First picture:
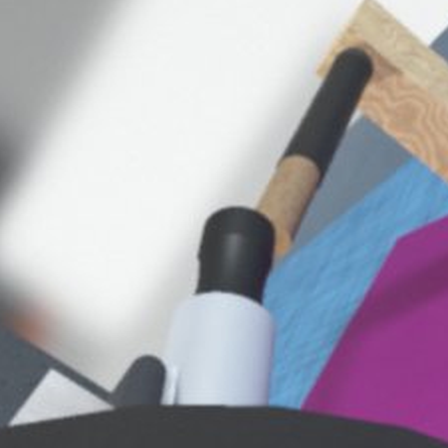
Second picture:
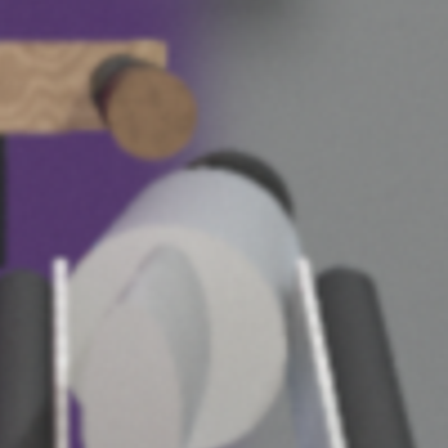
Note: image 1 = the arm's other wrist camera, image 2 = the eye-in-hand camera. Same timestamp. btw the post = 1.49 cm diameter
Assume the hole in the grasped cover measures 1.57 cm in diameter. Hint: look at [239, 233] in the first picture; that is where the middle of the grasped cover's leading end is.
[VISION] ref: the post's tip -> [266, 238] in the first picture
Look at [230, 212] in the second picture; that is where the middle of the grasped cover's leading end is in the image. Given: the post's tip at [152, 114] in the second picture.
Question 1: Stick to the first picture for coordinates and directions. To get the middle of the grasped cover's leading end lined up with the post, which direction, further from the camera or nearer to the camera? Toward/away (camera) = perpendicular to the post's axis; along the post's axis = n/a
Further

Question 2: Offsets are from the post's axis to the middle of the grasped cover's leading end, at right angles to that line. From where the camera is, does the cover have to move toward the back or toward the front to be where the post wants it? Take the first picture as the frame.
back

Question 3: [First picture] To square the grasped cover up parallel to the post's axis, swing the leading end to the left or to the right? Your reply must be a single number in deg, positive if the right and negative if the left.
+14

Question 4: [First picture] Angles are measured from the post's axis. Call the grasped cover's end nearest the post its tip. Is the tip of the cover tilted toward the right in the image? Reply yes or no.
no
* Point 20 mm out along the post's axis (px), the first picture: [244, 283]
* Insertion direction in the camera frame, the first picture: [0.38, -0.76, 0.53]
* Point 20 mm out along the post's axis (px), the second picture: [162, 123]
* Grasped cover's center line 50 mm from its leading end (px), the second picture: [186, 303]
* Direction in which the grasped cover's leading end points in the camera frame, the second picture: [0.24, -0.05, 0.97]
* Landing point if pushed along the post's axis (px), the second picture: [214, 195]
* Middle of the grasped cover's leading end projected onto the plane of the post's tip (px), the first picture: [263, 189]

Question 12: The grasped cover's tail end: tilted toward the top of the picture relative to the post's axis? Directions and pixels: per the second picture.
No

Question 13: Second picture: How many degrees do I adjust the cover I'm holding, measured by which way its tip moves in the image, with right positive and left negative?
-13°

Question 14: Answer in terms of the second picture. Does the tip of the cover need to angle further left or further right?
Further left
